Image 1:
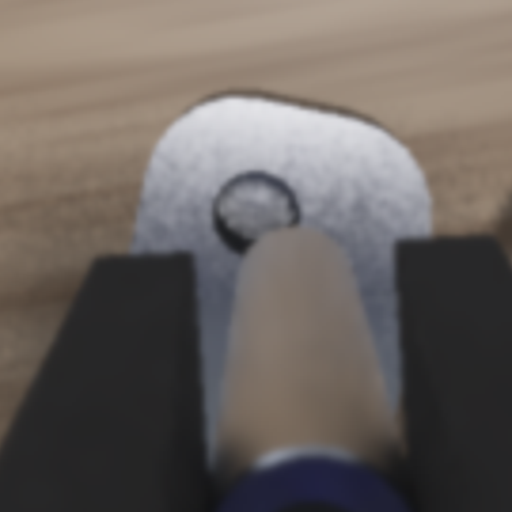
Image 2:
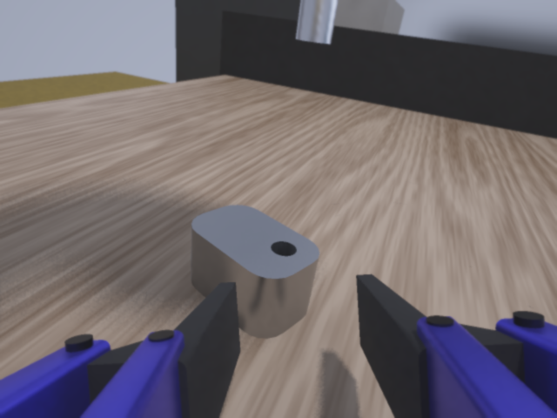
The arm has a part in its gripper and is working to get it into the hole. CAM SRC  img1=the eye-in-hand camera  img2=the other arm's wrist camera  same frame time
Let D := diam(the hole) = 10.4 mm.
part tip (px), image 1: (296, 286)
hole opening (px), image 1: (255, 214)
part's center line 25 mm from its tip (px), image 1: (298, 330)
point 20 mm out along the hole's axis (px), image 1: (254, 232)
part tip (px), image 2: (313, 41)
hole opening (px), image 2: (283, 248)
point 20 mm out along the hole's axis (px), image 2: (290, 203)
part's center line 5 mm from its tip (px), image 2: (316, 21)
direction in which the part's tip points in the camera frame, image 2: [-0.12, 0.88, 0.46]
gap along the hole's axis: 0.0749 m
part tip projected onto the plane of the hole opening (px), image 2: (280, 254)
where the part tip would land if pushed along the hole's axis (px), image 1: (290, 204)
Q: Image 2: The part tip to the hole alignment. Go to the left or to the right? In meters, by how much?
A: 0.0008 m right
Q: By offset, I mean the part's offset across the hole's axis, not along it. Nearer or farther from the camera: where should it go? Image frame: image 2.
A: farther
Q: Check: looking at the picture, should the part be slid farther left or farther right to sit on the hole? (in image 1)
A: Farther left
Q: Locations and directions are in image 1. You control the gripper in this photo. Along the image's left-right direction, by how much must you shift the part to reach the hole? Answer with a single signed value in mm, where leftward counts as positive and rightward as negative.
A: +4.1 mm
